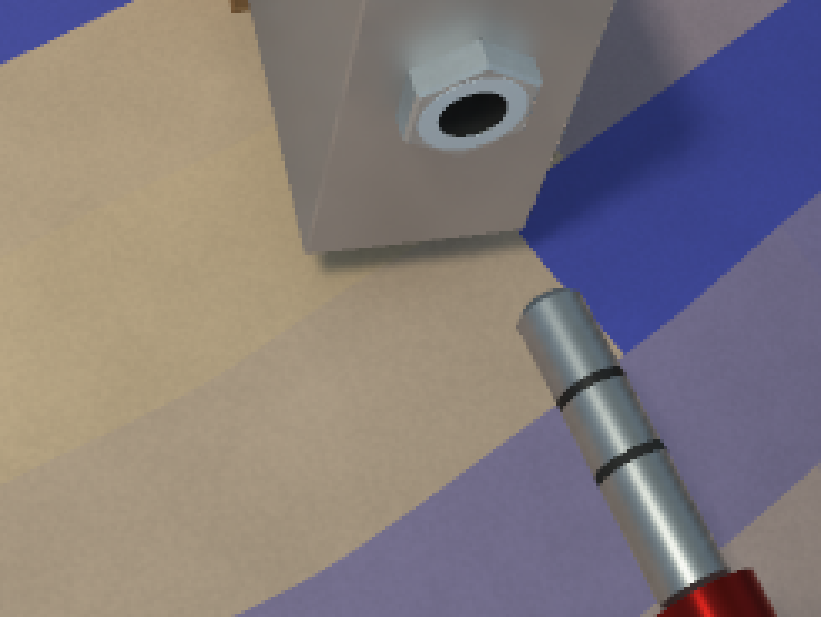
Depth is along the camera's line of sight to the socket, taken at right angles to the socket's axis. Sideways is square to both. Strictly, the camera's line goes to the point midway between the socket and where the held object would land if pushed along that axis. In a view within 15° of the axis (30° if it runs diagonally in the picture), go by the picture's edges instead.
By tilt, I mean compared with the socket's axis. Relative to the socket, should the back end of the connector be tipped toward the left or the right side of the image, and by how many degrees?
Toward the left side, 10 degrees
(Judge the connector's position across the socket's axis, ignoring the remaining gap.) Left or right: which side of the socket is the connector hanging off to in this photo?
right
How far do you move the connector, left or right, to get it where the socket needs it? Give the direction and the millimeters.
1.0 mm left
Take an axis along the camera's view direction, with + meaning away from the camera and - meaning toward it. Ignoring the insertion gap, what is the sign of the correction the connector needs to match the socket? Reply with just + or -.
-
